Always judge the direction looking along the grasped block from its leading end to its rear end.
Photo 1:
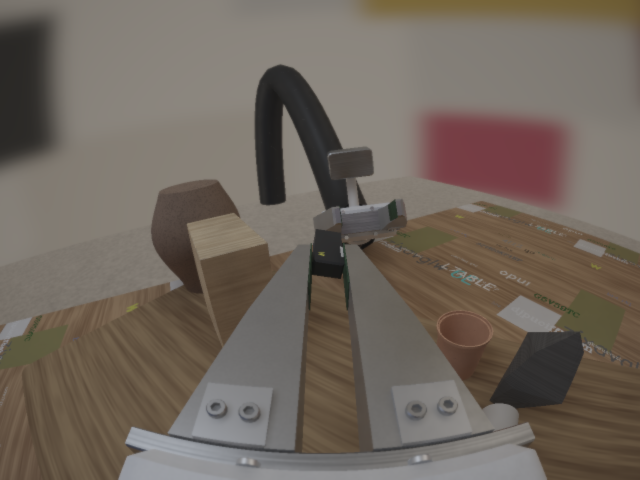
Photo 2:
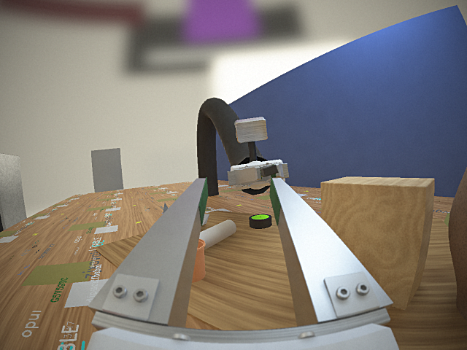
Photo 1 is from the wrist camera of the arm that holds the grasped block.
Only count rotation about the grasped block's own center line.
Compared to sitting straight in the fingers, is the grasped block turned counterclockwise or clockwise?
Counterclockwise
